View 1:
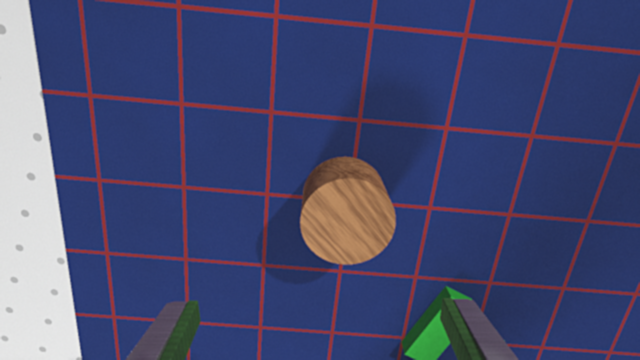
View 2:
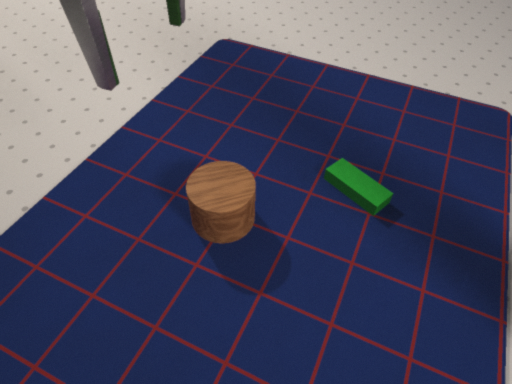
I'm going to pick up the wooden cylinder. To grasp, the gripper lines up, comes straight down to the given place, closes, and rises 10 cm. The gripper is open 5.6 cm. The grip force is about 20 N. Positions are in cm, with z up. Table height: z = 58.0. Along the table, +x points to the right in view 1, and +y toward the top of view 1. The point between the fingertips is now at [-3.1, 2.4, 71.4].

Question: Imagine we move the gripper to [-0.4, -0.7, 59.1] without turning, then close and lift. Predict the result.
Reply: A finger hits the wooden cylinder on the way in.
